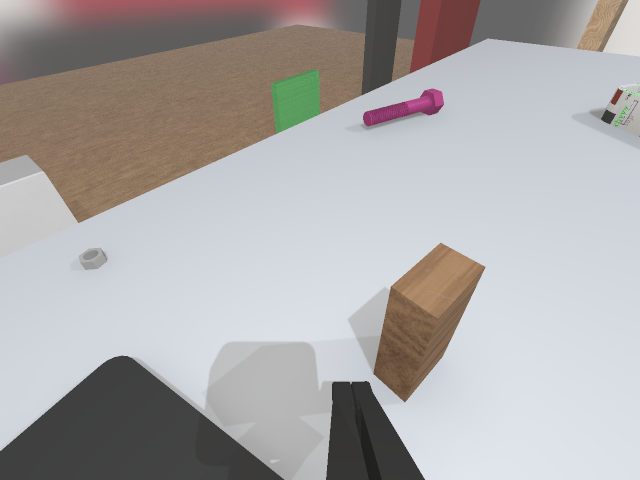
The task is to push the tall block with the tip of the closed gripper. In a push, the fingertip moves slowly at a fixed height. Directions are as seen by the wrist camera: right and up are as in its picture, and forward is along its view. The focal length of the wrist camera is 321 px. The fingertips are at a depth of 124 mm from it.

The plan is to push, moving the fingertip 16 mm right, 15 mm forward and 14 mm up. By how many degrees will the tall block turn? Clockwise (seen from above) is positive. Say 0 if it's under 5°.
15
